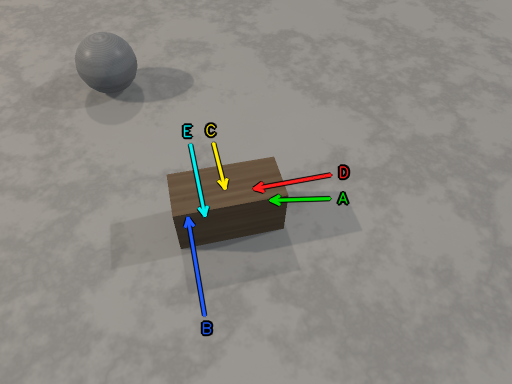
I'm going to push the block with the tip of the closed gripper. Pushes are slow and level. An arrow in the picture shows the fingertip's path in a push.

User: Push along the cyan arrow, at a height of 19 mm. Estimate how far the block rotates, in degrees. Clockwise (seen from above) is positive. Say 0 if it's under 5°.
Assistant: -56
